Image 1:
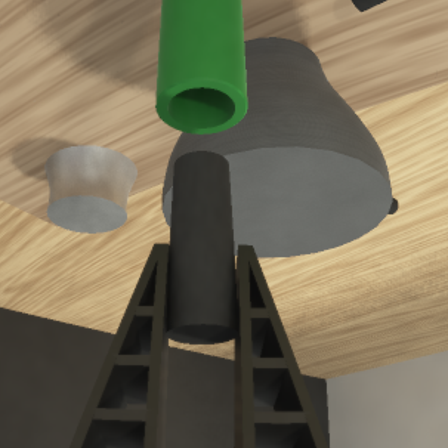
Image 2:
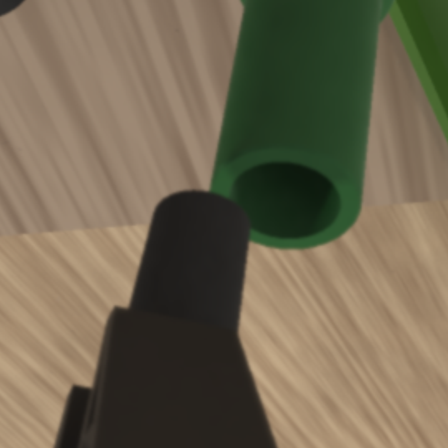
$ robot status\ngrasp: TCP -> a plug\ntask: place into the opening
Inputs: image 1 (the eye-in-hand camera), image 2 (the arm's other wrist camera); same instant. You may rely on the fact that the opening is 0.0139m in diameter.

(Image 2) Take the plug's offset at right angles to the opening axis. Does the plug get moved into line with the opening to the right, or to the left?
right
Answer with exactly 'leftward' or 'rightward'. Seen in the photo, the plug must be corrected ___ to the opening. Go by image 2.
rightward
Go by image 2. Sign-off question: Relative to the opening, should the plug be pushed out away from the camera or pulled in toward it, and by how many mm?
Out away from the camera, 2.6 mm
